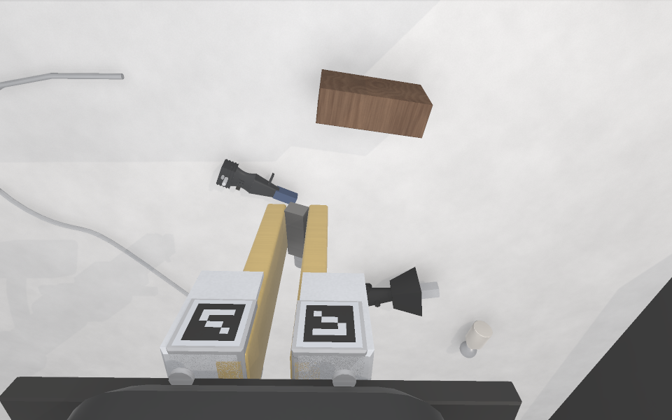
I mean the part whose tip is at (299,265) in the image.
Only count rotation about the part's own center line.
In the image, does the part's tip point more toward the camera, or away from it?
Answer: away
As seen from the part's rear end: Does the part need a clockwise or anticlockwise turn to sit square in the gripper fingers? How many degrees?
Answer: anticlockwise, 21°
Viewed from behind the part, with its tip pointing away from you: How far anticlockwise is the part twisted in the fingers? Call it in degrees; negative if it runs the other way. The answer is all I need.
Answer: -21
